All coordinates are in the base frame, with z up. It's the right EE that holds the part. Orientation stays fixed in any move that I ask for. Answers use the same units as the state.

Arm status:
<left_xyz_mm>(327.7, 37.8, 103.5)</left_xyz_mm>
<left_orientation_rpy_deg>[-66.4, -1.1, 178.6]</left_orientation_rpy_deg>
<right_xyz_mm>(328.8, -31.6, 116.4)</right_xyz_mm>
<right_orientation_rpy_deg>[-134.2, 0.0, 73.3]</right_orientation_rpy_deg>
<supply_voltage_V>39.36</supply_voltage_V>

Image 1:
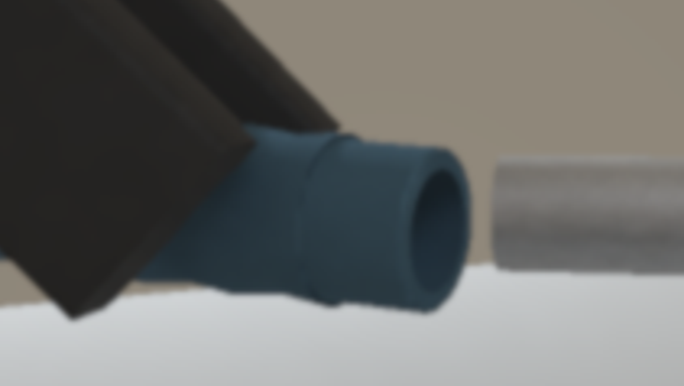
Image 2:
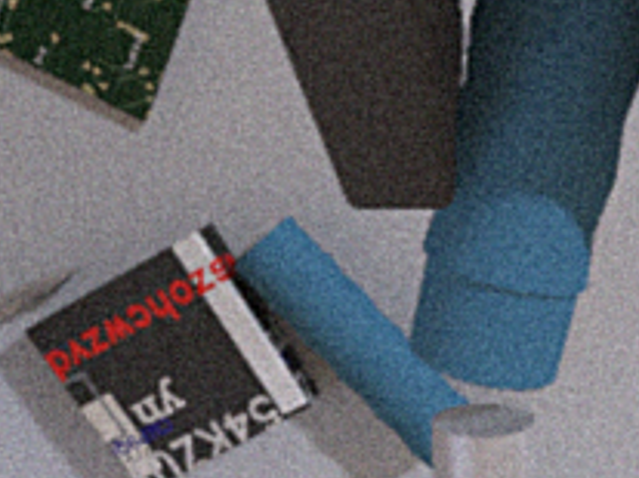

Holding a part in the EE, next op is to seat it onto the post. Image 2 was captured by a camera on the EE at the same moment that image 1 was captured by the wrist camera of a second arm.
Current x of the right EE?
328.8
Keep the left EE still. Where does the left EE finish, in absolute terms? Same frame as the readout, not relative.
(327.7, 37.8, 103.5)
